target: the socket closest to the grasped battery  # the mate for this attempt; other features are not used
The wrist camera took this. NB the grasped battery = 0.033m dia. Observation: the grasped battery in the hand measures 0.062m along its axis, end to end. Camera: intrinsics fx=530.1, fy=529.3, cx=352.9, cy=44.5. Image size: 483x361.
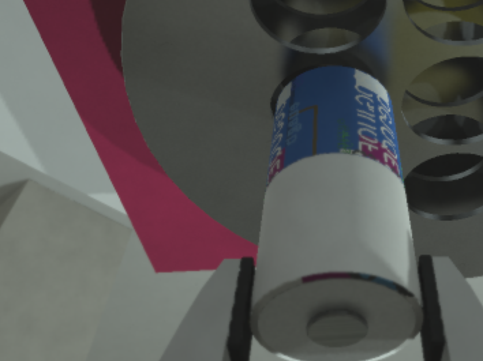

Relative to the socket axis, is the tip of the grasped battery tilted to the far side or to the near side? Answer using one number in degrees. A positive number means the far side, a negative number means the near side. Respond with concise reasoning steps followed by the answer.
If it were straight, the grasped battery would be seen about 43° from end-on
It's seen about 41° from end-on
Its rear end leans 43 - 41 = 2° to the near side, so its tip points to the far side
Final answer: 2
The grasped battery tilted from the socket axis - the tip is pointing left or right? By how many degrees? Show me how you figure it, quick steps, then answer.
Tip at (334, 112)
50 mm back along its center line: (336, 272)
If it were straight, that would be at (332, 277)
The difference has a component of 3.5 px right
At about 4.84 px/mm, that's 3.5 / 4.84 = 0.7 mm
Its rear end leans asin(0.7 / 50) = 1° that way, so its tip points left
Final answer: left, 1 degree
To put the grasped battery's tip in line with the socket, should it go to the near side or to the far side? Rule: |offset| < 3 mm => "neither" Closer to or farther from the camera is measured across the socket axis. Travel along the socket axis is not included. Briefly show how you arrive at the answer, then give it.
Tip at (334, 112), socket at (329, 110)
Gap along the axis ≈ 6.9 mm
Pushed straight in, it lands at (334, 95)
Its miss has a component of 14.7 px to the near side
Scale that way ≈ 2.49 px/mm
Offset = 14.7 / 2.49 = 5.9 mm
Final answer: far side
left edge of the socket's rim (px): (270, 110)
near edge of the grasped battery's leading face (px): (335, 65)
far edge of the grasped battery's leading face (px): (333, 153)
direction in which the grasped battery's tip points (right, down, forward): [-0.04, -0.56, 0.83]
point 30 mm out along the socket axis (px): (328, 191)
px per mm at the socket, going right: 3.3
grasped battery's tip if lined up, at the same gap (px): (329, 126)
